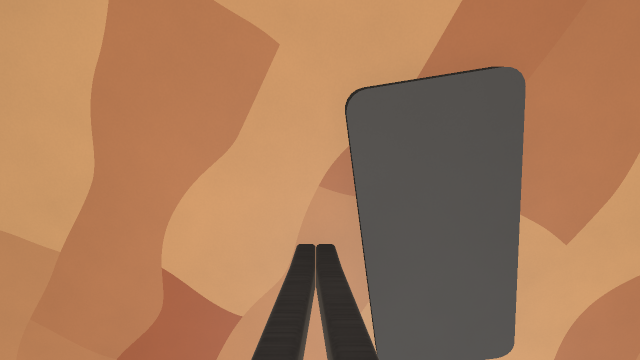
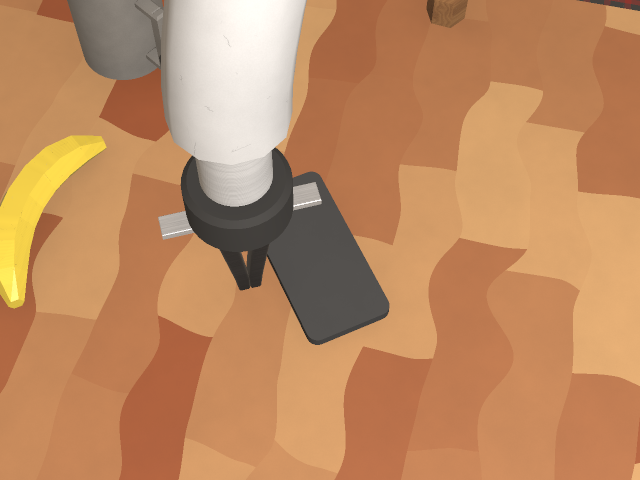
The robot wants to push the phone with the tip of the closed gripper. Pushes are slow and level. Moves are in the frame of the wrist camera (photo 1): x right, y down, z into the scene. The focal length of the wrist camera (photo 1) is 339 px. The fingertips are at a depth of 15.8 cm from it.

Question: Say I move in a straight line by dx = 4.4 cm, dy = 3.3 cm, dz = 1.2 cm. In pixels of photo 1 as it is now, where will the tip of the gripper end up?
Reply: [404, 316]

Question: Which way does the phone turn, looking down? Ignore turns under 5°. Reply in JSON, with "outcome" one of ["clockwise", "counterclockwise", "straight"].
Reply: {"outcome": "counterclockwise"}
